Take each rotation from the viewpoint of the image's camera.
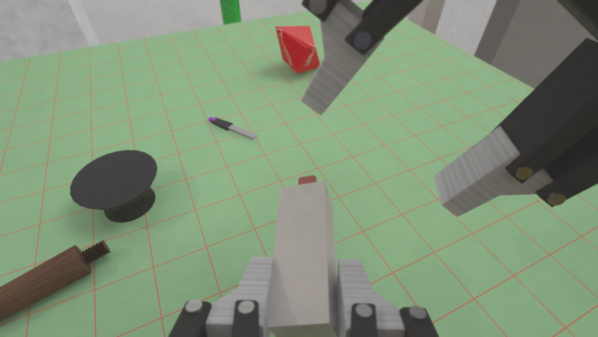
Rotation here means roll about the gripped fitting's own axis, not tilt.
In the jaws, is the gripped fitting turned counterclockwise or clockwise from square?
Counterclockwise

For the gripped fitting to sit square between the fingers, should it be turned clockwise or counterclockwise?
Clockwise
